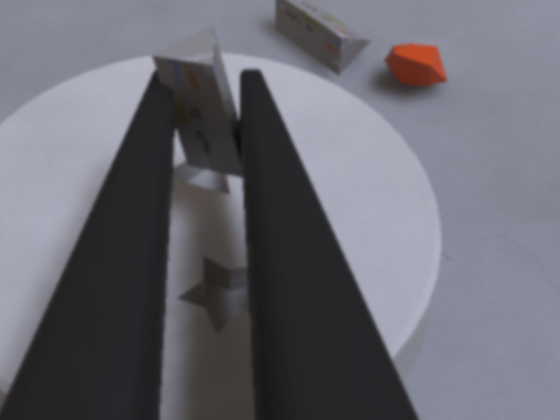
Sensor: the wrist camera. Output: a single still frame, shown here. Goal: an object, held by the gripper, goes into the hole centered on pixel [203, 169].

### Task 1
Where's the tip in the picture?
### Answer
[225, 158]

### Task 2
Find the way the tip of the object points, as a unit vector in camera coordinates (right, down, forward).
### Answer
[0.23, 0.82, 0.52]

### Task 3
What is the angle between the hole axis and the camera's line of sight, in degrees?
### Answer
45

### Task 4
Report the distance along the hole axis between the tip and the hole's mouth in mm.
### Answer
13.8 mm

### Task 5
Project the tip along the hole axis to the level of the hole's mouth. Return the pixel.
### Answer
[226, 208]

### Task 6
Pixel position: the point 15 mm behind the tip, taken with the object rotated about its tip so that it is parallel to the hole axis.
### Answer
[223, 100]

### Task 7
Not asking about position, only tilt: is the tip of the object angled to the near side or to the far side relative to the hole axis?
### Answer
Near side

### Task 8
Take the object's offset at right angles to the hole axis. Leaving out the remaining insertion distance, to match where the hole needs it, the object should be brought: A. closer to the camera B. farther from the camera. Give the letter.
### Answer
B

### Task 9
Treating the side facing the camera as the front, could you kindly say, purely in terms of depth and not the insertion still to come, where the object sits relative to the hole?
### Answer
In front of it

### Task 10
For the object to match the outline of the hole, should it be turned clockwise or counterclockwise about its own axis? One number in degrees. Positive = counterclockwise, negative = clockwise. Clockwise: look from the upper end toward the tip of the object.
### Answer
7

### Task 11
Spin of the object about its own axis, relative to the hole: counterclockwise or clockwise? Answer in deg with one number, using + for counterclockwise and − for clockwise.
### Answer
-7
